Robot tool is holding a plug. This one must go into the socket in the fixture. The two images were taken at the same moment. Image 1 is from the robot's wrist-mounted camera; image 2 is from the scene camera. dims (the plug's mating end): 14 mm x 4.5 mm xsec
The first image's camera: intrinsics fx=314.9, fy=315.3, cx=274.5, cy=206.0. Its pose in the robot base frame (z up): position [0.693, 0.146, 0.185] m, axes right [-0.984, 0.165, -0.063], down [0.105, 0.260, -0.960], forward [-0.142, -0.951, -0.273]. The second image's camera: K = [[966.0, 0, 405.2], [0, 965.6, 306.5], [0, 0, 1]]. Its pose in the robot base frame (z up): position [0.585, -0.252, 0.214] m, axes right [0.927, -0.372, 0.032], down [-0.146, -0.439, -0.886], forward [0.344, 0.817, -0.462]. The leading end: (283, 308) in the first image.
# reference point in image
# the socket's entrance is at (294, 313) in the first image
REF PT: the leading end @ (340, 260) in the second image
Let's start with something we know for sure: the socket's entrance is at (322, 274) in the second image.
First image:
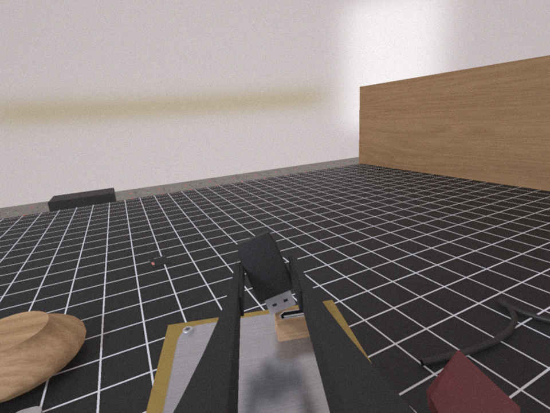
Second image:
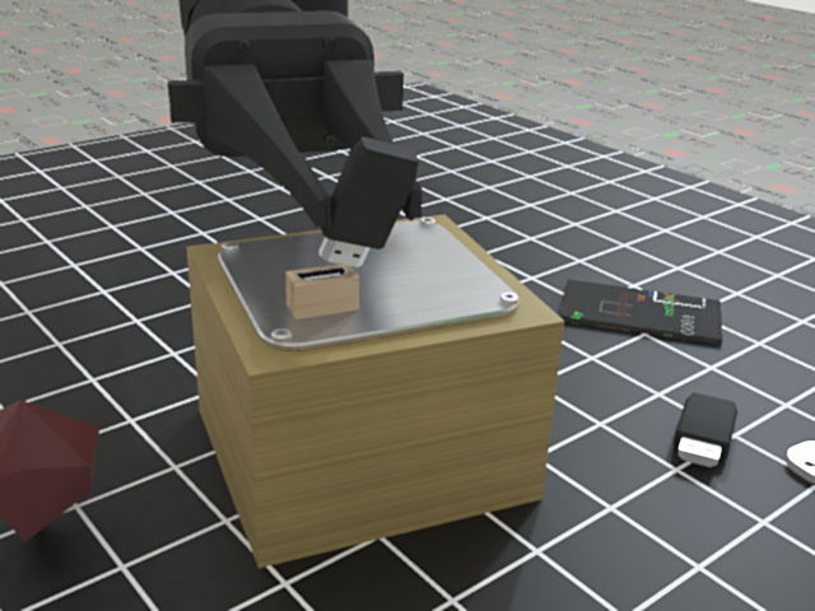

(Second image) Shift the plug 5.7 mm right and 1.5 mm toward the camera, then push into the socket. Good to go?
Not yet. That move goes the wrong way. Swing the plug's upper end 20 degrees left and 8 degrees away from the camera, pivoting on its leading end. Turn it 5 degrees counterclockwise, as seen from its upper end. Shift the plug 5.7 mm left and 1.5 mm toward the camera. Then guide it straight in.
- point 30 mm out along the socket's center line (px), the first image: (291, 261)
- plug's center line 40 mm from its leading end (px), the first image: (253, 238)
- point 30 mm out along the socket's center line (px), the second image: (321, 181)
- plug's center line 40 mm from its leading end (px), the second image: (389, 150)
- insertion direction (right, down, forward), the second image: [-0.03, 0.89, 0.46]
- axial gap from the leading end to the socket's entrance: 3.9 mm
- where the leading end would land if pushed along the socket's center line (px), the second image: (340, 272)
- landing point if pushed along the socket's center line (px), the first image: (283, 314)
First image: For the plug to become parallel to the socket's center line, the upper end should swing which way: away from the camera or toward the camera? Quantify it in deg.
toward, 11 degrees
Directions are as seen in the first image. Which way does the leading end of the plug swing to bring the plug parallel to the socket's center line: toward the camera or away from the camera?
away
